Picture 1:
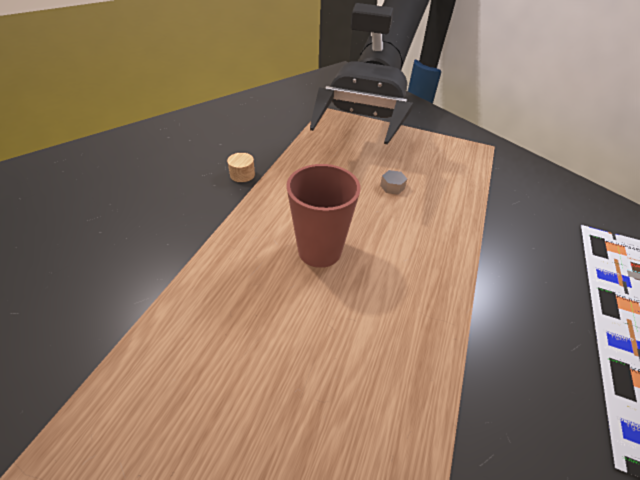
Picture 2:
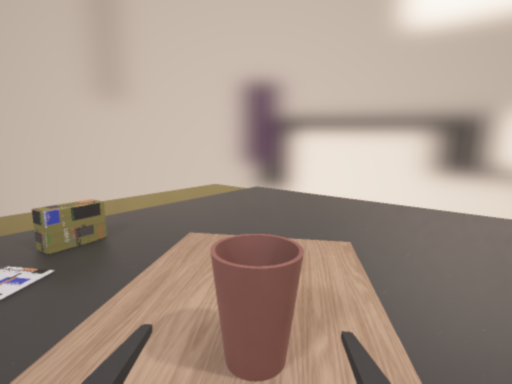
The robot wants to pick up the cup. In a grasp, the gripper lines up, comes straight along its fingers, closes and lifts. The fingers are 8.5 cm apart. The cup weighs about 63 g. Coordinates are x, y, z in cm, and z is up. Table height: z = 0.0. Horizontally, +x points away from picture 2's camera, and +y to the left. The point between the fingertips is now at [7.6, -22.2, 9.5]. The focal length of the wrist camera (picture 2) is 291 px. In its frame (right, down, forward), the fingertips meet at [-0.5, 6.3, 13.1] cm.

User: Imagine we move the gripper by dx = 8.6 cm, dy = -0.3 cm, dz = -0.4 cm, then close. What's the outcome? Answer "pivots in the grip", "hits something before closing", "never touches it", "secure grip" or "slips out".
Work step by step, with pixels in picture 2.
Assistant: Open fingertips: [196, 260] and [310, 263]
Their height above the table: 9.1 cm
Way in: clear.
The fingers overlap it by 2.2 cm from their tips.
Width at the pads: 6.4 cm
Once gripped, the pads press on it about 20° from head-on.
Weight: about 63 g
Center of mass: [256, 306]
The pads can hold that.
Answer: secure grip
